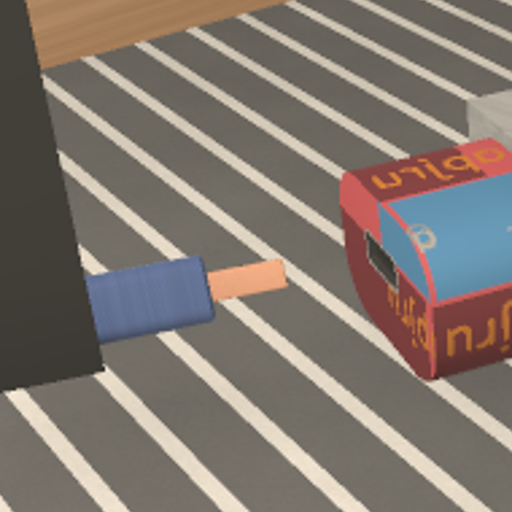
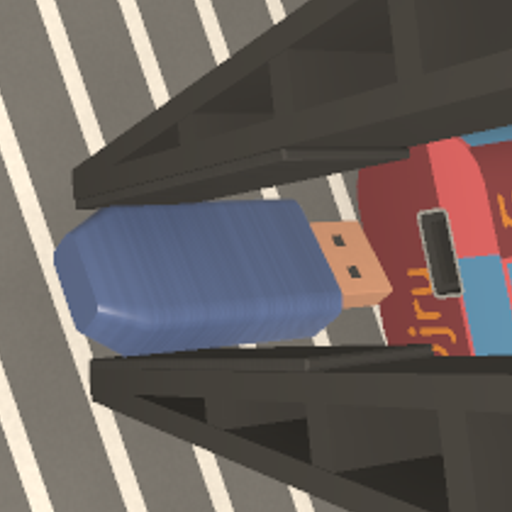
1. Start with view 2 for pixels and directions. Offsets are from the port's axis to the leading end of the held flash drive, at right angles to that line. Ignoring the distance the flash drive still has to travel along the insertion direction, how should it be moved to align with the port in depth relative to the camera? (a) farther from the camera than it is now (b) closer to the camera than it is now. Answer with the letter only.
a

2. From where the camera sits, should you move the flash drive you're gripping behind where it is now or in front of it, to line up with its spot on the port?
Behind

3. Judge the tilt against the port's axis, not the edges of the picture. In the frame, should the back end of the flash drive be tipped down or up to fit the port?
down

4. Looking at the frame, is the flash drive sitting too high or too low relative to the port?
Too high

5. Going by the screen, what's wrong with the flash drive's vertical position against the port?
It's high

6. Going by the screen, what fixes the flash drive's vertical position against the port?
Bring it lower

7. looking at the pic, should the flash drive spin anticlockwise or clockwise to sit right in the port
clockwise

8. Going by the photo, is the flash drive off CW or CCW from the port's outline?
It's off 27.2° CCW.

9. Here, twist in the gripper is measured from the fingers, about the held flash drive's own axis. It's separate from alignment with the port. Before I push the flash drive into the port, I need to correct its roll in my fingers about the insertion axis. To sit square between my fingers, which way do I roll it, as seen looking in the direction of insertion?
Clockwise
